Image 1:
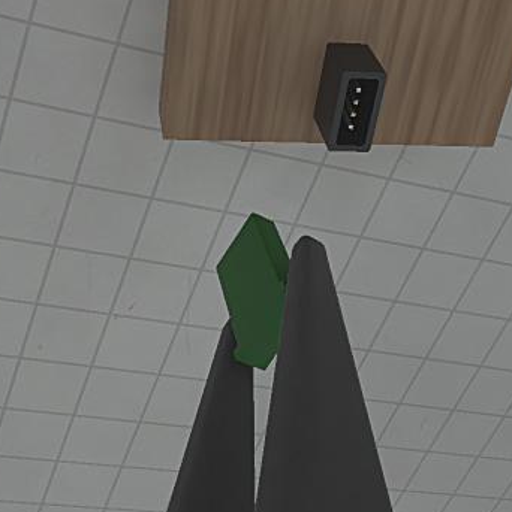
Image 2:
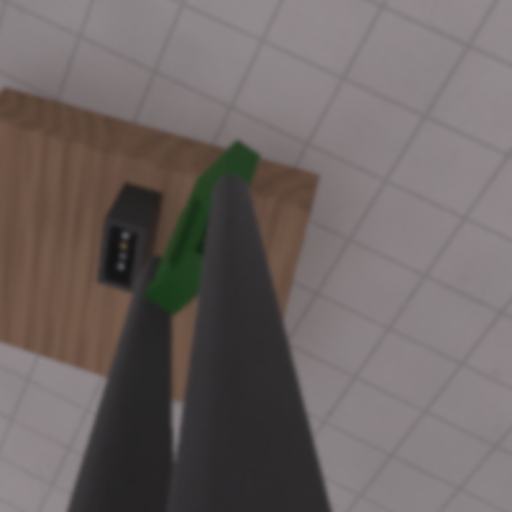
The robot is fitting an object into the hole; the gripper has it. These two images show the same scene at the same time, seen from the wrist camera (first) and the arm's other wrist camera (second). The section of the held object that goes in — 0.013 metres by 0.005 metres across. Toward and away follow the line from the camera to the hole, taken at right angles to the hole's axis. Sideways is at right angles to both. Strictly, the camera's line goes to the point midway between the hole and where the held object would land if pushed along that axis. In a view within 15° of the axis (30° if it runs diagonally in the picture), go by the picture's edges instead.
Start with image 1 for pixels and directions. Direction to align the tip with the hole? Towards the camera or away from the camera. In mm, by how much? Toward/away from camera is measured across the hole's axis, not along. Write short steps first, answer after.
Image 1: tip at (244, 244), hole at (357, 112)
Image 2: tip at (228, 166), hole at (120, 256)
Let g be the gap along the axis, d the offset away from image 1's camera, and s the offset to the right in image 1
s ≈ -26.8 mm
In image 1 it looks 11.6 mm out along the axis: 0.57 g + 0.81 d + 0.13 s = 11.6
In image 2 it looks -20.9 mm out along the axis: 0.69 g - 0.55 d + 0.47 s = -20.9
Solving: g = 1.8 mm, d = 17.4 mm
=> 17.4 mm towards

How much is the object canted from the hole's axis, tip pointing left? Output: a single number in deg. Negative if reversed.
4

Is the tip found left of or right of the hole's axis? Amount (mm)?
26.8 mm left

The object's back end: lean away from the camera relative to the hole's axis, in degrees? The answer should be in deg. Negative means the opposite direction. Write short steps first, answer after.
If it were straight, the object would be seen about 40° from end-on
It's seen about 32° from end-on
Its back end leans 40 - 32 = 8° towards the camera, so its tip points away from the camera
=> -8

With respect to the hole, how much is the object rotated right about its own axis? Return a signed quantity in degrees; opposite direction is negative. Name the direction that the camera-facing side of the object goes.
26

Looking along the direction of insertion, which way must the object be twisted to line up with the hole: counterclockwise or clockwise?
counterclockwise

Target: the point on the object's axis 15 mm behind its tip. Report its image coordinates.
(260, 290)

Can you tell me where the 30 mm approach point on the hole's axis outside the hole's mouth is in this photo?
(413, 218)

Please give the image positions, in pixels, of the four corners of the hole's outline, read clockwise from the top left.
(349, 78), (379, 79), (364, 146), (335, 145)

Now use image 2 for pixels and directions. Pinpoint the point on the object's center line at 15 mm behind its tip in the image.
(203, 231)

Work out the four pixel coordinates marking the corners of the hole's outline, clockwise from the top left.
(110, 224), (138, 232), (130, 287), (102, 279)

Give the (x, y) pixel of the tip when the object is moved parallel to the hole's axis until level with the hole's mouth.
(230, 161)

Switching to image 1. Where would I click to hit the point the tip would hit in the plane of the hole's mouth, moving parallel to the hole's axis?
(243, 238)

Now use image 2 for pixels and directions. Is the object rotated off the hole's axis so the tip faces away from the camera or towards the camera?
towards

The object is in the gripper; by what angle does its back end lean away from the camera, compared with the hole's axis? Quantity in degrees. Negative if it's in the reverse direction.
8
